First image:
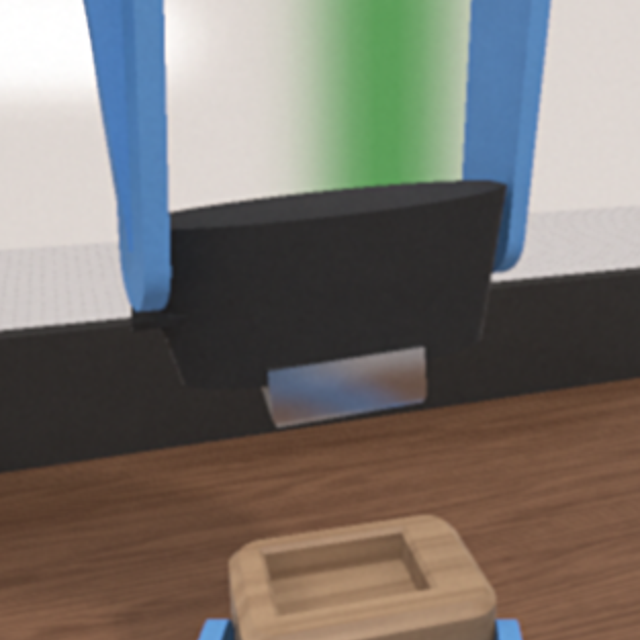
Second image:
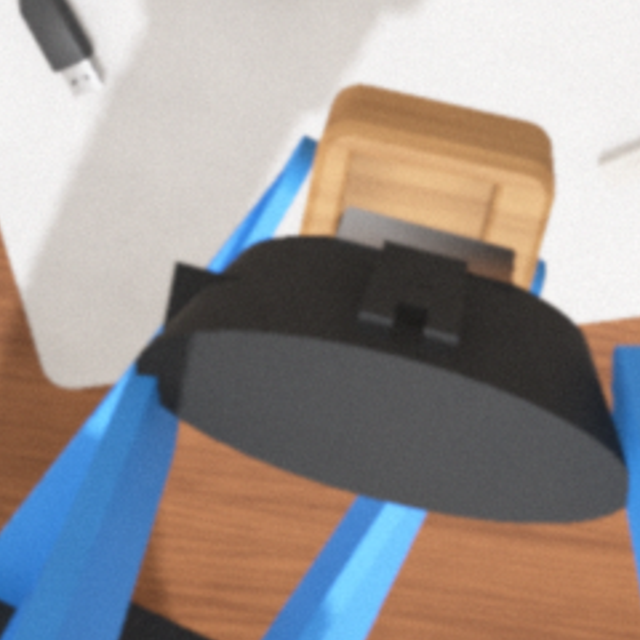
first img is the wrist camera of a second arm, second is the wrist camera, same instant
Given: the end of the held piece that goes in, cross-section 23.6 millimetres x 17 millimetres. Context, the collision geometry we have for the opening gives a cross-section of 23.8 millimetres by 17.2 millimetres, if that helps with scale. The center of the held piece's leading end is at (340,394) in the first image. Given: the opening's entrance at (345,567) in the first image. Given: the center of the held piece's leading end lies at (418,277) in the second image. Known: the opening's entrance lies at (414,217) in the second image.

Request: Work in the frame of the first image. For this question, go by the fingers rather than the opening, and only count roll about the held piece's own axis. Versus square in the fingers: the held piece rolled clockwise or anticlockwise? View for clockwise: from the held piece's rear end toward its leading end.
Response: clockwise

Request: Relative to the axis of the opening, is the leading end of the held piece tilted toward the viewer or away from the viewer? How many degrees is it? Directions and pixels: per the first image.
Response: 1 degree away

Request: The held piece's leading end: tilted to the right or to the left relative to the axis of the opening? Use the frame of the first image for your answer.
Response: right

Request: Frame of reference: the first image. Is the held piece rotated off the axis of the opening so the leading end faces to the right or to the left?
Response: right

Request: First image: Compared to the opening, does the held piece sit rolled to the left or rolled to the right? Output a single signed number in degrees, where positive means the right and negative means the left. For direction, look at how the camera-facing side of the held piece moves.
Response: 0

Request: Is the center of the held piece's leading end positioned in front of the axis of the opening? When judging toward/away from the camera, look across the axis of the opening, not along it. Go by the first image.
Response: no

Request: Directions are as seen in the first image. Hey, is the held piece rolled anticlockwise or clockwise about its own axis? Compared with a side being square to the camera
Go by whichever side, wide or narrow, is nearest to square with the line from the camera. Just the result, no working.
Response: anticlockwise
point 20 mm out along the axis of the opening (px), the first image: (342,454)
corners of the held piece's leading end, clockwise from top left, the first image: (263,386), (394,365), (422,402), (277,427)
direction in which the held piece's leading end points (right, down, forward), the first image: [0.06, 0.95, 0.30]
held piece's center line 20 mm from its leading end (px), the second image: (397,368)
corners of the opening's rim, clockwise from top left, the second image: (352,154), (497,187), (473,279), (331,247)
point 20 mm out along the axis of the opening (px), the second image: (403,288)
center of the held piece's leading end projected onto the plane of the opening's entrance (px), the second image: (430,182)
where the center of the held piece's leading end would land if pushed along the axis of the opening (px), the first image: (343,543)
